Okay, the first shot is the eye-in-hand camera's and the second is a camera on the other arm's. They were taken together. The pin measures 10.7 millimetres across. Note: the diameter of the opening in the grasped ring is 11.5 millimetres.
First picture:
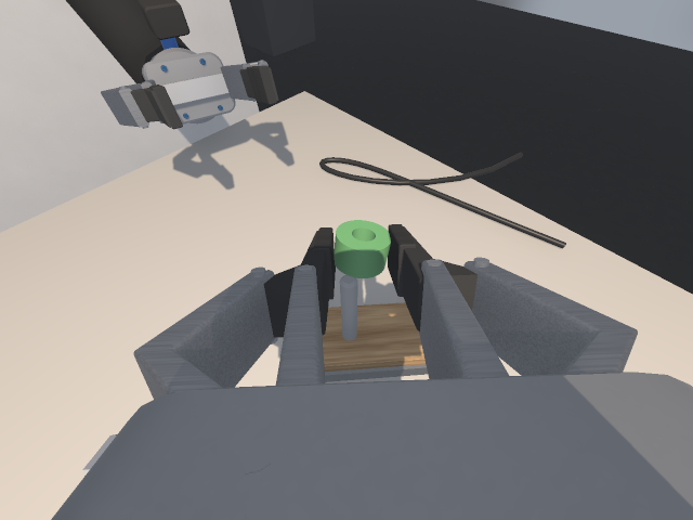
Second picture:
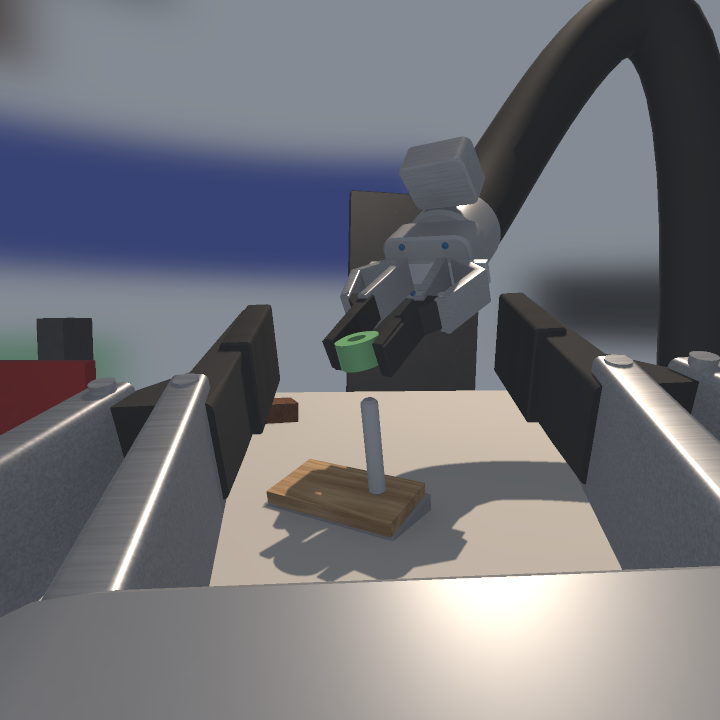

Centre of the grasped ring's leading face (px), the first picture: (359, 261)
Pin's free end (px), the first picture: (348, 279)
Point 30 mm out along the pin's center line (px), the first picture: (348, 239)
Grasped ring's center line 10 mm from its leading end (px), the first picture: (361, 245)
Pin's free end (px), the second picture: (368, 399)
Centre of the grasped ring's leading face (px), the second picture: (363, 364)
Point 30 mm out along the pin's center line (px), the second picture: (364, 350)
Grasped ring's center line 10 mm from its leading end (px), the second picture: (359, 348)
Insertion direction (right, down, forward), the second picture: [0.09, 0.96, 0.27]
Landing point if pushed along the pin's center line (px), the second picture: (366, 394)
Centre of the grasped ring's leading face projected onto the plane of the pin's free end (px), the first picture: (358, 286)
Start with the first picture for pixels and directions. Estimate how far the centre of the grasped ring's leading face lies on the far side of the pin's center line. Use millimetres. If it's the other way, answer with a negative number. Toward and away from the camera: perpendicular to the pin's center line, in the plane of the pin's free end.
-5.2
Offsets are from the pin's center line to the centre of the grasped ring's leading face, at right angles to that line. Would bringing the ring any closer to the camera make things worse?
Yes
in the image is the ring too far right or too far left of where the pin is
too far right
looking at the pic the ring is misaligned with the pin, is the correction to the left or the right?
to the left
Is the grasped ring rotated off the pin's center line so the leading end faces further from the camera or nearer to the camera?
Nearer
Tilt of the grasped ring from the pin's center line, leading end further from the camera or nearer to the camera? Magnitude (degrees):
6 degrees nearer
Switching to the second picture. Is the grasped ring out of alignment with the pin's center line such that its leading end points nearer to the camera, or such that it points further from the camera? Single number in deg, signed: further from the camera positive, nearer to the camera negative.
+1
